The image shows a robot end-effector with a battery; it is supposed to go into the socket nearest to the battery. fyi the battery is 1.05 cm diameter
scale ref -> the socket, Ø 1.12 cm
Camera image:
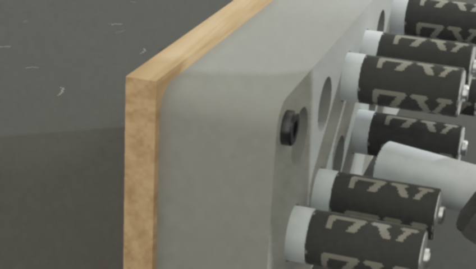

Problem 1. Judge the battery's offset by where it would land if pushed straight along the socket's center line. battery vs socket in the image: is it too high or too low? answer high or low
high

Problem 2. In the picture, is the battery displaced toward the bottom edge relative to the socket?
No

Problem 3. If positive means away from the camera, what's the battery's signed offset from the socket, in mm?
-2.0 mm

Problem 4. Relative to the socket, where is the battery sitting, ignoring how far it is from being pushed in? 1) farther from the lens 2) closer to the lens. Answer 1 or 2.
2

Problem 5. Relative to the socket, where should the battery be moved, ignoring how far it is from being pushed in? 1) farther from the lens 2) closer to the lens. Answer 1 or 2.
1

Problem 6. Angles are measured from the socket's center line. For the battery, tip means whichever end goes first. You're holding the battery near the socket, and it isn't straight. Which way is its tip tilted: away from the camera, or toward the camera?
away

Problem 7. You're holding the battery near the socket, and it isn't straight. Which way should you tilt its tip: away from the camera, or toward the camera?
toward

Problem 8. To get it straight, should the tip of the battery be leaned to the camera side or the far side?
Lean it 13° to the camera side.

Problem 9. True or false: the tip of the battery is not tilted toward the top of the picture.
False

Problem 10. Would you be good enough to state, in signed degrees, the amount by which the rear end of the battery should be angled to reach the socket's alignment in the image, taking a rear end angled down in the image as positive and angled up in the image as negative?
-6°
